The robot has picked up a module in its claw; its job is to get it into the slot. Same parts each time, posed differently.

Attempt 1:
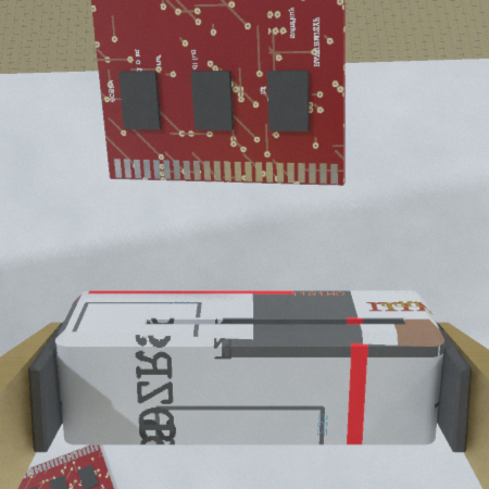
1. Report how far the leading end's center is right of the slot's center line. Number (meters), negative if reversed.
-0.010
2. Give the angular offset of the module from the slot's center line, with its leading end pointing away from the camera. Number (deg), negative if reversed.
0
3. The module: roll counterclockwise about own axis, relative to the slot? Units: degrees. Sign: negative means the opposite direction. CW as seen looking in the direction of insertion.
-16
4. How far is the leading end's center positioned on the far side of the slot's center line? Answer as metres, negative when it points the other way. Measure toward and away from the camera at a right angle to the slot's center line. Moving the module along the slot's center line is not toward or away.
+0.016
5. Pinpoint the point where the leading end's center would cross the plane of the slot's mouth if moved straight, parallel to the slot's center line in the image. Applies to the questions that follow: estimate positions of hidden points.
(224, 288)

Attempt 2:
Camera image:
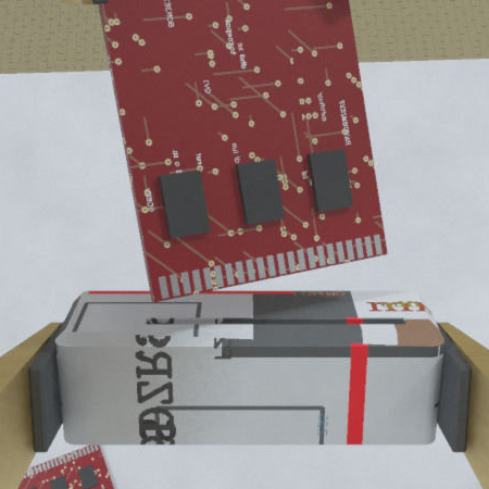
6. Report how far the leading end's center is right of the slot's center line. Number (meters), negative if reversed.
0.000
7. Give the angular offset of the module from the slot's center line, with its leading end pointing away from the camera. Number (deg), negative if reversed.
-16
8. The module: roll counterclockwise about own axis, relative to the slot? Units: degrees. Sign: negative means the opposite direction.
+25
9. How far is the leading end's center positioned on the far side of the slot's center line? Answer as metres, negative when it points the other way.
0.000
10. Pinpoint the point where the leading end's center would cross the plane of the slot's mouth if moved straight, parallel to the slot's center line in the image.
(275, 320)

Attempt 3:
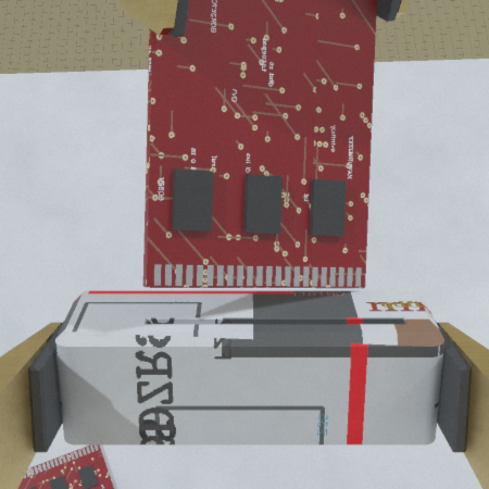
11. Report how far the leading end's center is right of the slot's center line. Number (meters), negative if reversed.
-0.003
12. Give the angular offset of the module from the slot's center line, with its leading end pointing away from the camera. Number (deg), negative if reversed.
-19
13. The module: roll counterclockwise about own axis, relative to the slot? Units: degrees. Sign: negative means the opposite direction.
+28
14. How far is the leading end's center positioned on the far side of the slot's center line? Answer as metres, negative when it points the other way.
+0.005
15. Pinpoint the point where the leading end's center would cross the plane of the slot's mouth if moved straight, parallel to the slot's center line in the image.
(261, 309)
